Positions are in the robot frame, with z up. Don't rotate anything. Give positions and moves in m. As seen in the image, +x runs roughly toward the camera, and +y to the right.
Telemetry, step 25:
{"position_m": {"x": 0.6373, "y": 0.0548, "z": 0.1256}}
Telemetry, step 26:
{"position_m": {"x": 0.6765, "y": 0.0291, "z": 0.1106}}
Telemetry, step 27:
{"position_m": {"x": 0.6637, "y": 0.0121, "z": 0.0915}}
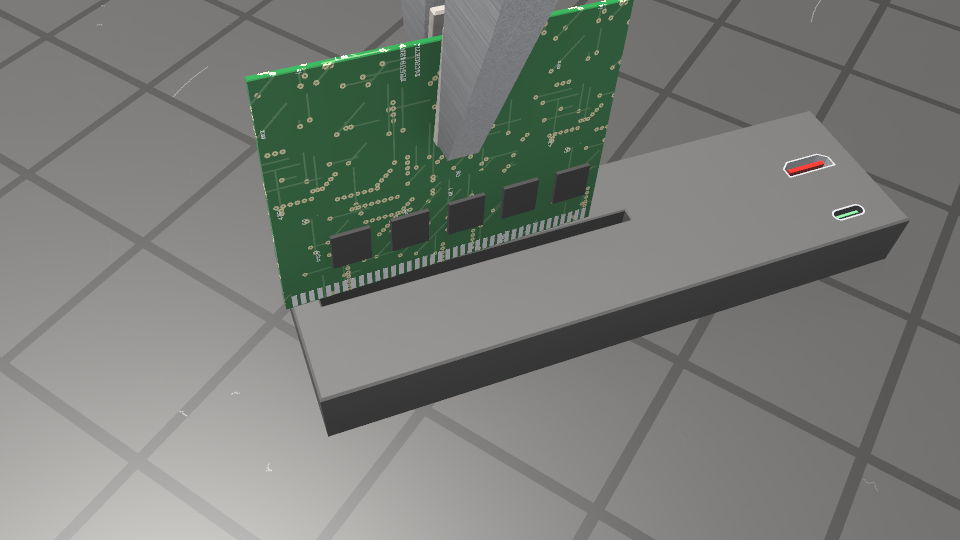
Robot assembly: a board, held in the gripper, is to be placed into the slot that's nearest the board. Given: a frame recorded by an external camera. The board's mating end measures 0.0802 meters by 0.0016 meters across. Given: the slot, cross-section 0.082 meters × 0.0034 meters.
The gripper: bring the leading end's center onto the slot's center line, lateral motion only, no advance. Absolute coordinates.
{"x": 0.6612, "y": 0.0211, "z": 0.0915}
